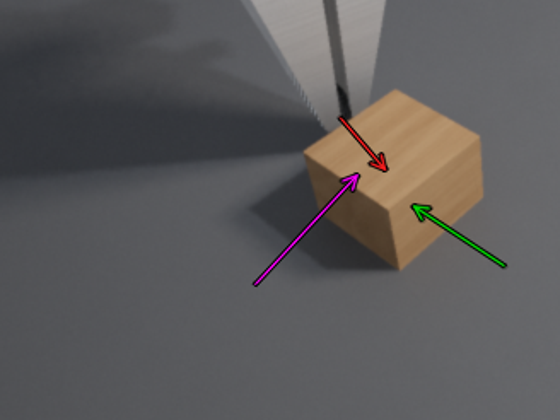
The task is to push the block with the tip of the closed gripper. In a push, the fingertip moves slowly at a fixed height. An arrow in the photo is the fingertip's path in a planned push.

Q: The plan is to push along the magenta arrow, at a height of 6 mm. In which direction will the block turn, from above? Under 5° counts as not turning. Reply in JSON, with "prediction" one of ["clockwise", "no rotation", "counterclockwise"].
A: {"prediction": "clockwise"}
